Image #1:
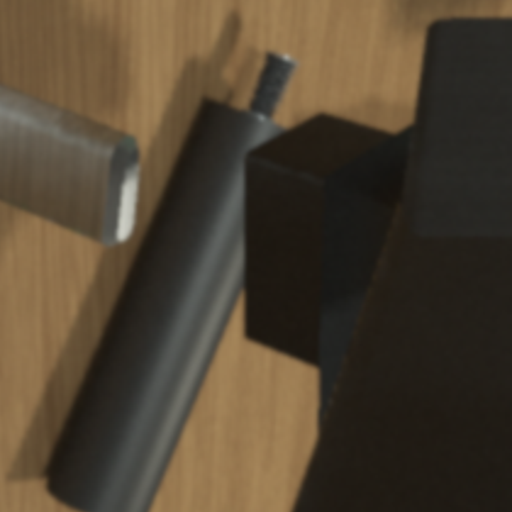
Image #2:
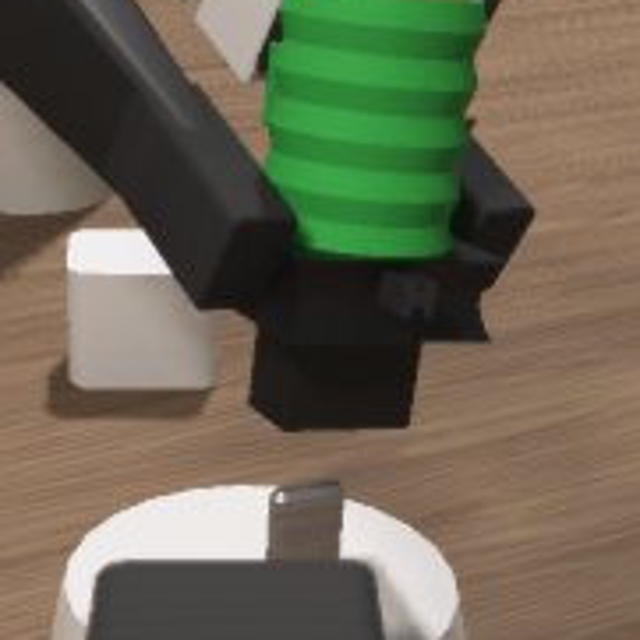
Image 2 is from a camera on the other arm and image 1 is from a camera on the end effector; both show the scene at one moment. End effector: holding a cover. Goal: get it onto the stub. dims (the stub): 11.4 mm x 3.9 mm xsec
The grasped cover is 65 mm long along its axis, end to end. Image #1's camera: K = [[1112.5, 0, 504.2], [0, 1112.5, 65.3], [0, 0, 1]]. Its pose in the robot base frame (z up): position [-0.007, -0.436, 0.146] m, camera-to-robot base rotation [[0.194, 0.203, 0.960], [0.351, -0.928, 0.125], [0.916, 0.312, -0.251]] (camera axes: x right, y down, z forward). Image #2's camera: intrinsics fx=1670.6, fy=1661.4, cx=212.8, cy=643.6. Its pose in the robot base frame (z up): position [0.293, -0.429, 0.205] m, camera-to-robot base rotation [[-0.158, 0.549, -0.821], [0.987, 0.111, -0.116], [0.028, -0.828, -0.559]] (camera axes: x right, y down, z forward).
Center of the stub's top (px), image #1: (129, 195)
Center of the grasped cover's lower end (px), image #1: (282, 223)
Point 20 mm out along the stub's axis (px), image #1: (320, 273)
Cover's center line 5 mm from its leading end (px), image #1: (327, 239)
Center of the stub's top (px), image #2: (307, 486)
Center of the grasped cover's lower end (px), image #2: (328, 416)
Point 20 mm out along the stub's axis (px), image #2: (316, 355)
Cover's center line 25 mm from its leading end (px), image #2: (353, 230)
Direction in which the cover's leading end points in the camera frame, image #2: [-0.10, 0.90, 0.42]
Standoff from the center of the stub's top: 13.2 mm
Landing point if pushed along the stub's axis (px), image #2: (321, 502)
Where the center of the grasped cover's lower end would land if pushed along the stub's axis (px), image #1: (162, 175)
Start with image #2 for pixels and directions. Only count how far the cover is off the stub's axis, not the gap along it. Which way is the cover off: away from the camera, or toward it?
toward
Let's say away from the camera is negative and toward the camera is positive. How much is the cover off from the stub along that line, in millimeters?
+4.5 mm
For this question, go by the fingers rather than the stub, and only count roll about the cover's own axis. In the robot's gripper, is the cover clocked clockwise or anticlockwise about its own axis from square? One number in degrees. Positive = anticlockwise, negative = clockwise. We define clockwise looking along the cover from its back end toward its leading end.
-12
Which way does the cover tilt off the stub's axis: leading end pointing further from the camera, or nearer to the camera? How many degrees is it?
9° nearer
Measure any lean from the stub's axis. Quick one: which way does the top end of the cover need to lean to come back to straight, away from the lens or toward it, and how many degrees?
Toward the lens, 9°
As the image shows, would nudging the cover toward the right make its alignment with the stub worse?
Yes
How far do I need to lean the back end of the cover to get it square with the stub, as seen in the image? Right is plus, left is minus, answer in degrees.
-4°
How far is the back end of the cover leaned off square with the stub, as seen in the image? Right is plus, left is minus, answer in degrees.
4°
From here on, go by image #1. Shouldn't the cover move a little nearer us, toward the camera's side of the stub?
Yes
